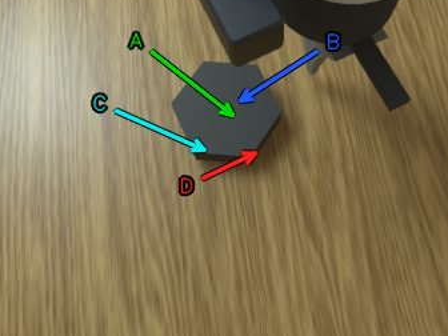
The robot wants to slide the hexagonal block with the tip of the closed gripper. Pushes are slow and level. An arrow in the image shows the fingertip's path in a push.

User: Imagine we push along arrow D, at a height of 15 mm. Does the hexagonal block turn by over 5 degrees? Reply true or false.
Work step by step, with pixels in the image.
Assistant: The push goes from (202, 178) to (254, 153).
In the image, it goes mostly right.
The center of mass is at (226, 111).
The push's line passes below the center of mass.
Pushing right, below the center of mass, turns it counterclockwise.
Answer: true
